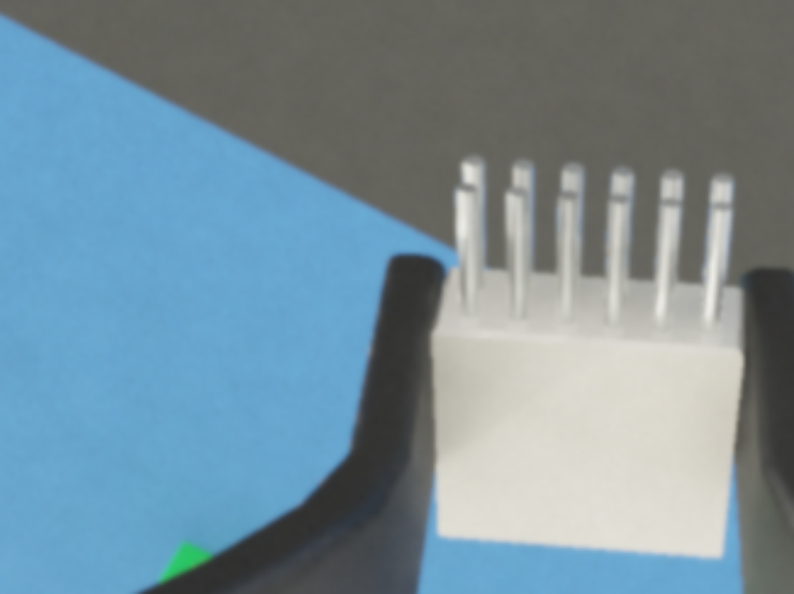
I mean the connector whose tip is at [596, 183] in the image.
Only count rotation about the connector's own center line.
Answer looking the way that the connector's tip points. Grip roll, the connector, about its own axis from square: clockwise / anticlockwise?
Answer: anticlockwise
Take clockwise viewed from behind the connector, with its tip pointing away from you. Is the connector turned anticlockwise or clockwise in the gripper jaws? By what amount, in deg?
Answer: 3 degrees anticlockwise
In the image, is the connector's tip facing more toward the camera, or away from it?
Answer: toward
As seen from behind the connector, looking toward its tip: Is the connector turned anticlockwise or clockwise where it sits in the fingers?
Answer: anticlockwise
